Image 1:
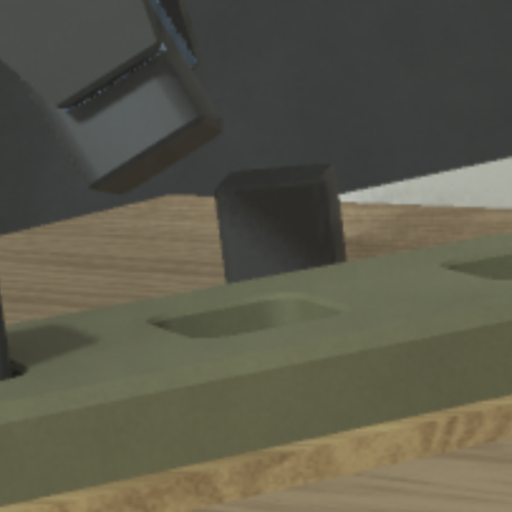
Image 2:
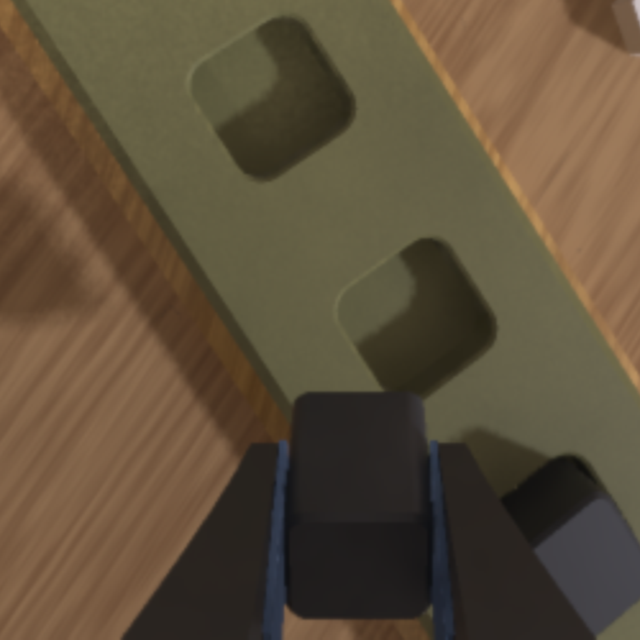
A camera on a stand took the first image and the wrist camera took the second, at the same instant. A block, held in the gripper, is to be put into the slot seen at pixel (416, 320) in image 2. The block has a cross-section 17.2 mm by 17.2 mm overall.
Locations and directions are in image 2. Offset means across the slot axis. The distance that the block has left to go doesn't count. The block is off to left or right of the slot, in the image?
Left
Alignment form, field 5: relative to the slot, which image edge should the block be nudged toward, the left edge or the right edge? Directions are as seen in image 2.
Right edge
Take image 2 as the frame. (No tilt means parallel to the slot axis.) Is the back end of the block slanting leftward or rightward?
It slants leftward.
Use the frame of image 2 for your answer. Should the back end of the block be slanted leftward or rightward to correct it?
It should be slanted rightward.
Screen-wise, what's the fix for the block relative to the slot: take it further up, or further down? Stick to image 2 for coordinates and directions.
Take it further up on the screen.
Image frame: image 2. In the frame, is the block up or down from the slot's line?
It's down from the line in the frame.
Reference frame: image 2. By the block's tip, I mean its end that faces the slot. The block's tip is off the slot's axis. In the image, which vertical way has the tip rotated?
Up
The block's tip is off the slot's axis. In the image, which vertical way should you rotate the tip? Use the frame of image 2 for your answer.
Down
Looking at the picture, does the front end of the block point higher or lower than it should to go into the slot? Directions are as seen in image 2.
higher
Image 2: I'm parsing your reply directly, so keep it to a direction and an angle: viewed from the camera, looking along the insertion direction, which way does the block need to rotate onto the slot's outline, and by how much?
counterclockwise 30°
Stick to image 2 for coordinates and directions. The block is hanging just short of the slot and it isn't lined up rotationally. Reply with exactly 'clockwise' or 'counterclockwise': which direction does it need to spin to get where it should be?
counterclockwise
